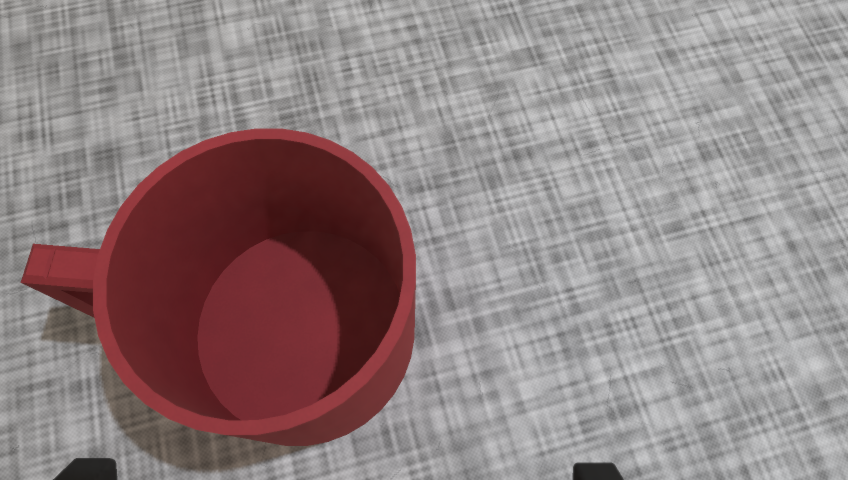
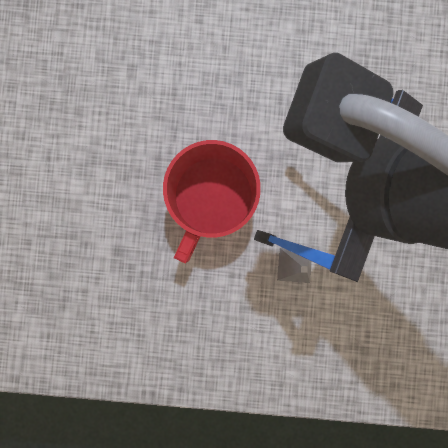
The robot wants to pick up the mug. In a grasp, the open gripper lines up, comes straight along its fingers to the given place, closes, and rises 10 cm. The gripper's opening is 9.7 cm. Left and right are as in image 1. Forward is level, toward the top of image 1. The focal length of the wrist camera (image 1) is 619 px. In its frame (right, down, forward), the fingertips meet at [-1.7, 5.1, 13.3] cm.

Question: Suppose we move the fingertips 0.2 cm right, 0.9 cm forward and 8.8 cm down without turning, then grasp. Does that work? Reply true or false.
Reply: false
